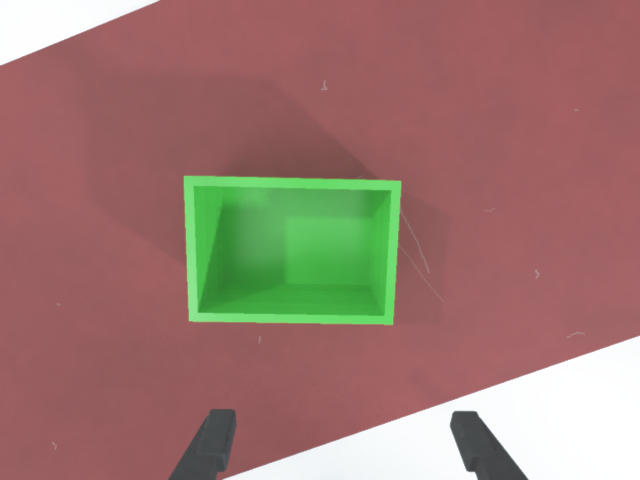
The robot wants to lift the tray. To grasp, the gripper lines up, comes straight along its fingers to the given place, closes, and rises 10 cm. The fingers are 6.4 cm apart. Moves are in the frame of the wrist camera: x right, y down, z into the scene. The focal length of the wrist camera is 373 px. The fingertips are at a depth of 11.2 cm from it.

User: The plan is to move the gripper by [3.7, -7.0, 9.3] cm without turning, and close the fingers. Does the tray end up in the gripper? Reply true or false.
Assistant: true

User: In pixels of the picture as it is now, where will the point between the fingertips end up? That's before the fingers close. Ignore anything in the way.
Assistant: [400, 208]

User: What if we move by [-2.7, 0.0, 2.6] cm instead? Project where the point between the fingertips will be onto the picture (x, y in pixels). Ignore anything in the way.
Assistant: [267, 384]

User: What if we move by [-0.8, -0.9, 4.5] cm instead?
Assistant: [317, 345]
